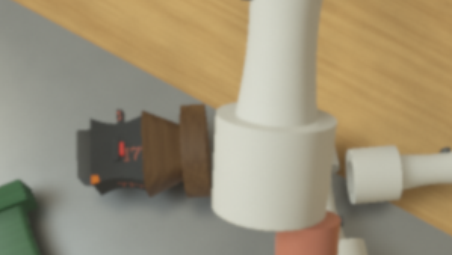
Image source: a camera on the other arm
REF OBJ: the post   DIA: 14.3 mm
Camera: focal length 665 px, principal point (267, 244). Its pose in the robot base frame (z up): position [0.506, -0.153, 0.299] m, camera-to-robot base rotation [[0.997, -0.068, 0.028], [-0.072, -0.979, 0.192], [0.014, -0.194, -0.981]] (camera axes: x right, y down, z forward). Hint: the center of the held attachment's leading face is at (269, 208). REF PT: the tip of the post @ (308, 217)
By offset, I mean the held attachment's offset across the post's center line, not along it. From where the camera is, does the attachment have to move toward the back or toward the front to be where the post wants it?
front
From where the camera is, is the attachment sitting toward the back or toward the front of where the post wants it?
back
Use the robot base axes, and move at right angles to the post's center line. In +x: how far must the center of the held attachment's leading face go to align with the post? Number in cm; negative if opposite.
0.85
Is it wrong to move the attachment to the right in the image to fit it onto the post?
No
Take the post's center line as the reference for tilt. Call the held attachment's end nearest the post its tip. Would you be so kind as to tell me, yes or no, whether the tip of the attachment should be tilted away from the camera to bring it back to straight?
No
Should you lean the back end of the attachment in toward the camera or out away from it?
away
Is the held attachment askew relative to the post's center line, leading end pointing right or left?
Left
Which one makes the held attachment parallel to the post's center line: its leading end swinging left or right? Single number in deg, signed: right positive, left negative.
3
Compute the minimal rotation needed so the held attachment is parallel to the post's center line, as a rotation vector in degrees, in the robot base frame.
[-3, -2, 3]
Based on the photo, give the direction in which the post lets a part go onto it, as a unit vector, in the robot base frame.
[-0.07, -0.83, -0.56]
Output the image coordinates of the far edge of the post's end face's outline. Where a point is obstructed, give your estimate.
(307, 207)
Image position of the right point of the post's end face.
(340, 219)
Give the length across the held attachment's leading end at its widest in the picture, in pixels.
114
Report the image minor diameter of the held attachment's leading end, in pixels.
43
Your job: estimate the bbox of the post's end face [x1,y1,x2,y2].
[276, 207, 340, 229]
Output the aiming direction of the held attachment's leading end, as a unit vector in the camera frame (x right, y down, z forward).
[-0.07, 0.90, 0.43]
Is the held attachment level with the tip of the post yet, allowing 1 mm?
Yes
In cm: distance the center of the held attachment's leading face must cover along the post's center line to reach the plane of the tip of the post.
0.10 cm
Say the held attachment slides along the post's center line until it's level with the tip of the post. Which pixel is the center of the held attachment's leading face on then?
(269, 212)
